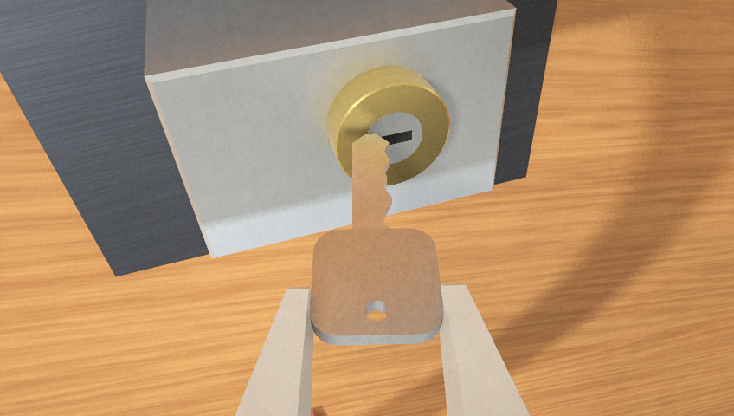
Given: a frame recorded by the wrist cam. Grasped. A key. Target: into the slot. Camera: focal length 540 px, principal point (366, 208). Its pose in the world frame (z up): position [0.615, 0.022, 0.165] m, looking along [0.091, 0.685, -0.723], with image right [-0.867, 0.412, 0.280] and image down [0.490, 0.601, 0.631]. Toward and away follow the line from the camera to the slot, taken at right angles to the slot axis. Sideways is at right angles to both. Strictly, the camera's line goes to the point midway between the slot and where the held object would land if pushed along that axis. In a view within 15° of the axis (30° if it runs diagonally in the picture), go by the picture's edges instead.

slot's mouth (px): (394, 138)
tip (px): (370, 137)
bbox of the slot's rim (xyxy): [375, 129, 412, 147]
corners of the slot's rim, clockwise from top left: (375, 137), (412, 129), (412, 139), (375, 147)
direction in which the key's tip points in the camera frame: [-0.02, -0.74, 0.68]
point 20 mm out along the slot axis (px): (424, 190)
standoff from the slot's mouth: 1.5 mm
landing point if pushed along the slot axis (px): (368, 134)
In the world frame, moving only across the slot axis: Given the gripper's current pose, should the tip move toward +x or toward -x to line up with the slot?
-x
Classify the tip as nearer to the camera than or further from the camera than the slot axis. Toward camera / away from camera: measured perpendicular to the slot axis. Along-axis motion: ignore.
nearer
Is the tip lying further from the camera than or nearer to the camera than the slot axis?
nearer
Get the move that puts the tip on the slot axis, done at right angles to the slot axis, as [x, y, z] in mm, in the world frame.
[-4.5, 4.9, 0.0]
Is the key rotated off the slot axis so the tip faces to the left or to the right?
right
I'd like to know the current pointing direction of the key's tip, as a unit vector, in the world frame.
[-0.28, 0.01, -0.96]
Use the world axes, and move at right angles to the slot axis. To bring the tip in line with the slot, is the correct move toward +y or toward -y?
+y
